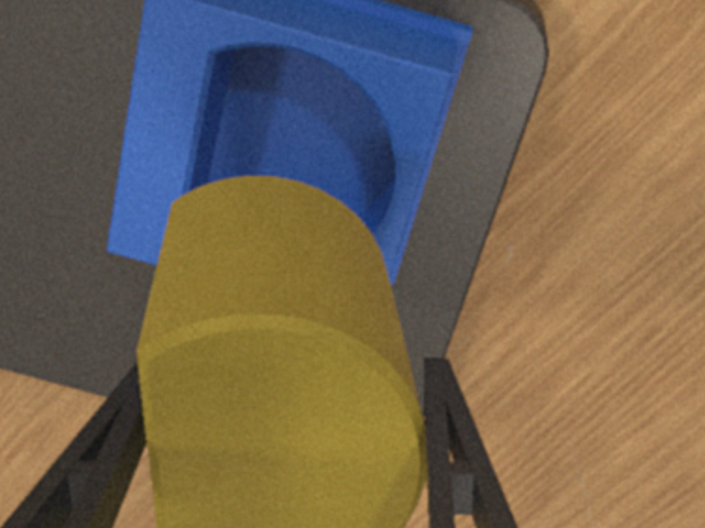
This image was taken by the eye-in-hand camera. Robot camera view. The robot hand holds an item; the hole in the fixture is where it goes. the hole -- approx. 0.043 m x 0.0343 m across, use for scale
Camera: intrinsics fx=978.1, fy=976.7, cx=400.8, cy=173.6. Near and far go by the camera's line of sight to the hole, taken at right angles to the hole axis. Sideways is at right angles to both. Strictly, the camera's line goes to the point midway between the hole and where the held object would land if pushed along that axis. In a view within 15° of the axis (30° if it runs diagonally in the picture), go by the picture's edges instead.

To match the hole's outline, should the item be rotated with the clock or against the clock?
with
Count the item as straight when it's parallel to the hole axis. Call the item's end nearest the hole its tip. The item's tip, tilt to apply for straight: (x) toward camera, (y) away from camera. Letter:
x
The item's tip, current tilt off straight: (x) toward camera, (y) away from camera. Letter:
y
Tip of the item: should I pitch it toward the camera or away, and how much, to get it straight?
Toward, 9°
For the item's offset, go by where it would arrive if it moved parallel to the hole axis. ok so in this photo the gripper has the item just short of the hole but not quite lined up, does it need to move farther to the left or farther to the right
farther to the left
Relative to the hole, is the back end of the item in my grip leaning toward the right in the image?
Yes
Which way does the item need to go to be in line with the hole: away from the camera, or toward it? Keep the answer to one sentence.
It needs to go toward the camera.
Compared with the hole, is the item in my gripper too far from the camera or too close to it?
It's too far from the camera.
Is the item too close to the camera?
No.
